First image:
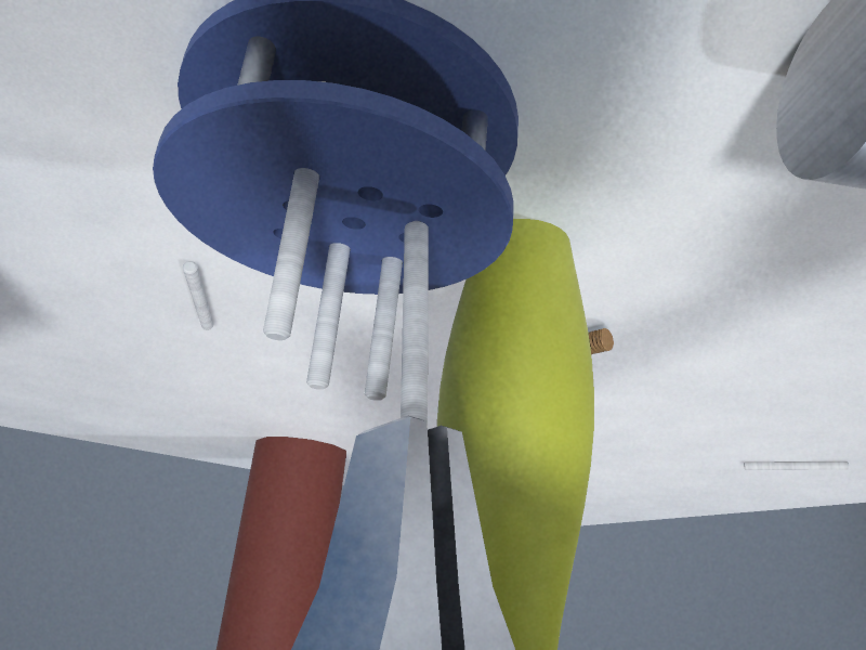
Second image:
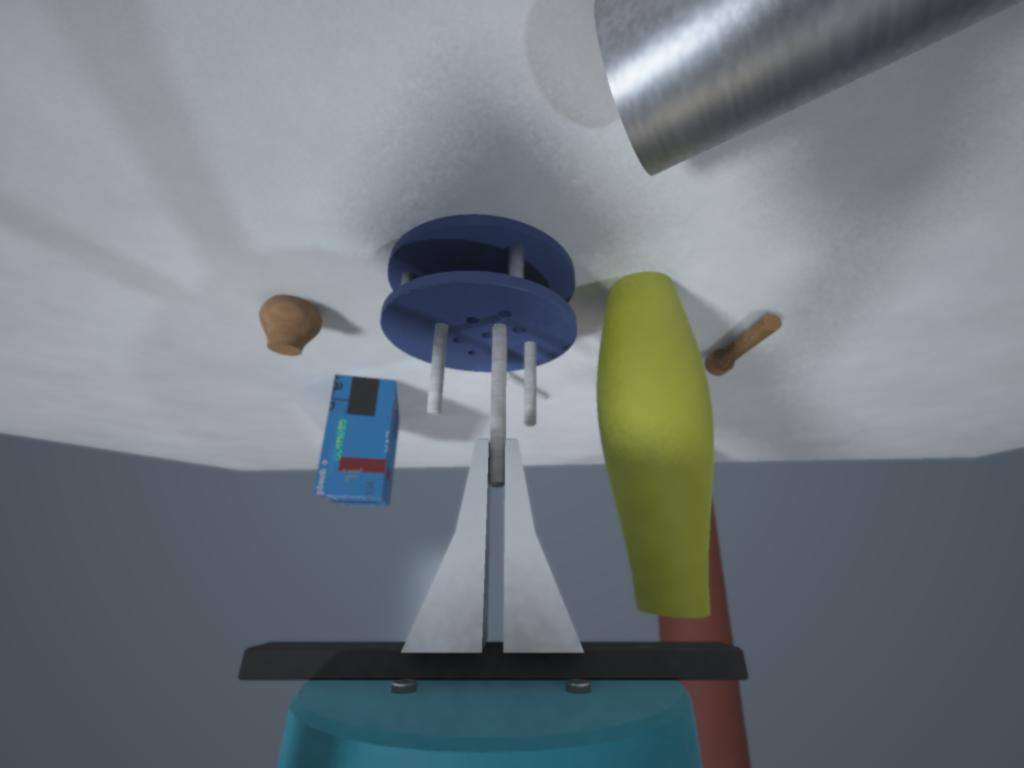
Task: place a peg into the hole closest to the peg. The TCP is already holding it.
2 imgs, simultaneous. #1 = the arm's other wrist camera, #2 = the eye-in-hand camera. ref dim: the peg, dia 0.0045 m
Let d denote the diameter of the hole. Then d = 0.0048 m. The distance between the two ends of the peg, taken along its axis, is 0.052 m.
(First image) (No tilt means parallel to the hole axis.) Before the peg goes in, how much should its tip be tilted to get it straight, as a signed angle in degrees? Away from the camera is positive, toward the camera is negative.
-4.2°
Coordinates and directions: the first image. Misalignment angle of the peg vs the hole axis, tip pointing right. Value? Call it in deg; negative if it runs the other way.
-5.0
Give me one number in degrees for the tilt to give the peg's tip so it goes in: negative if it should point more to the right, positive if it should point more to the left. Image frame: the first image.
-5.0°
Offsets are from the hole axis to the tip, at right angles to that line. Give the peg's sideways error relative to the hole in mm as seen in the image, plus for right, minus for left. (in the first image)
-2.4 mm
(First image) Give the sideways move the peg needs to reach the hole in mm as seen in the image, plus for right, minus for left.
+2.4 mm
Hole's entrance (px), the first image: (430, 211)
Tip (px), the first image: (416, 225)
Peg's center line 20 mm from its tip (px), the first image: (415, 319)
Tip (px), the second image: (499, 325)
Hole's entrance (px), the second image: (505, 314)
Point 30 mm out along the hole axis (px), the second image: (502, 402)
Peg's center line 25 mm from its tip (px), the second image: (498, 395)
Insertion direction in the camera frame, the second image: [0.02, -0.94, 0.34]
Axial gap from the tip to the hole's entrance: 3.4 mm
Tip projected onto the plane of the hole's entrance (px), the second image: (500, 316)
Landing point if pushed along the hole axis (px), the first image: (418, 209)
